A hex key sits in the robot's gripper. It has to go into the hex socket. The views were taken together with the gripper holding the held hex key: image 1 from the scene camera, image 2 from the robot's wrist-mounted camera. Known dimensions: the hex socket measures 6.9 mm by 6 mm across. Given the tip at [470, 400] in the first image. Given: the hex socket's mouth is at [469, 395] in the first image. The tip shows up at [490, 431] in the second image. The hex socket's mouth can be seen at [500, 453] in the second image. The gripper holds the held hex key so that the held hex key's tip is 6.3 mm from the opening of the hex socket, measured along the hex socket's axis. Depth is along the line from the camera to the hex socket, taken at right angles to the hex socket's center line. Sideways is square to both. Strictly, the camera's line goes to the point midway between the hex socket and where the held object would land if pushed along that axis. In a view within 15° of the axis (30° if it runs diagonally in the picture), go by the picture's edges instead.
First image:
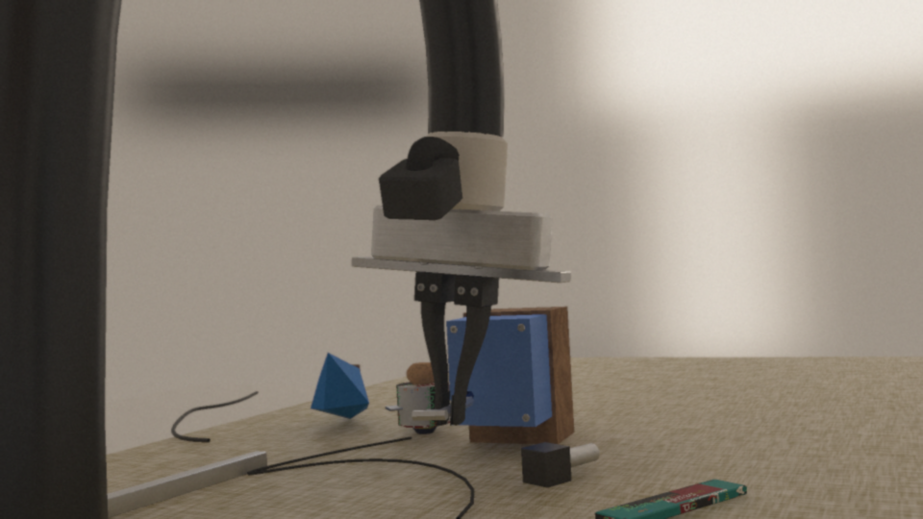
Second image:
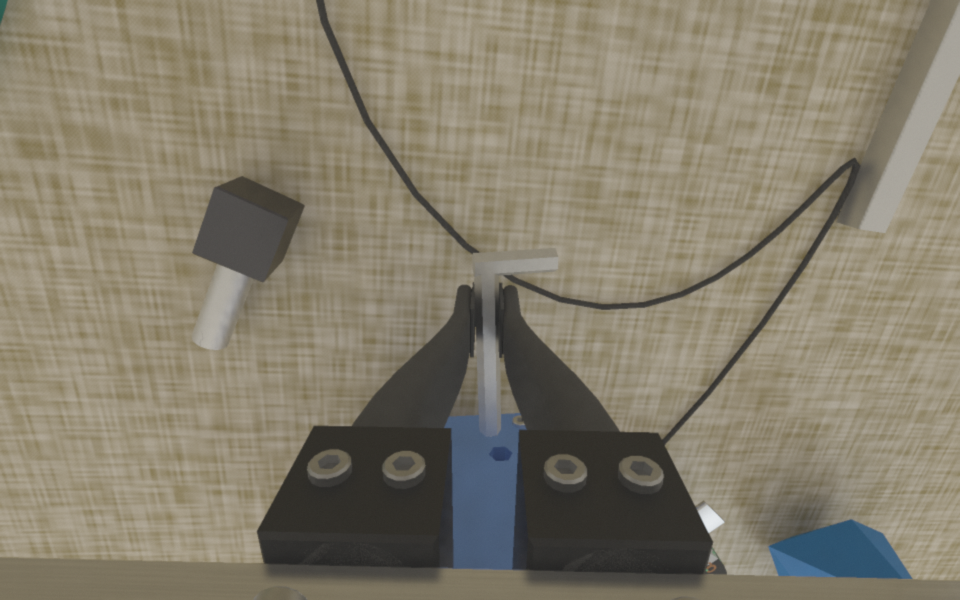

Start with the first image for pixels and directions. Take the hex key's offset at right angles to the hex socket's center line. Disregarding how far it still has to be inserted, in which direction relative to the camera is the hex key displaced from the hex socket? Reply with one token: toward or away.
toward
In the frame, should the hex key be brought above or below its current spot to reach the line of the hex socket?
Above
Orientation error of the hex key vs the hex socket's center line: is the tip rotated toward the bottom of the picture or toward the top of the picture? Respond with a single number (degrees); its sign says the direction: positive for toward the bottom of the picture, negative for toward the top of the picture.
-1
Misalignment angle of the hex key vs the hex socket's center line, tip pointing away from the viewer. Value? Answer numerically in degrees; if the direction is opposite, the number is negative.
2
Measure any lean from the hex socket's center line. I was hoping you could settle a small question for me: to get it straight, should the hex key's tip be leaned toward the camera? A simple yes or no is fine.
Yes
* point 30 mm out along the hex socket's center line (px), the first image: [450, 403]
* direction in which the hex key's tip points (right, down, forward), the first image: [0.34, -0.01, 0.94]
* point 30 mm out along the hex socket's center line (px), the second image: [503, 360]
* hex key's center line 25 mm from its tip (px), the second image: [488, 352]
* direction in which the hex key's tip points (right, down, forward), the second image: [0.03, 0.93, 0.38]
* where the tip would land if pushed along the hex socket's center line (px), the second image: [489, 449]
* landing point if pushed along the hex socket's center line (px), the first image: [473, 399]
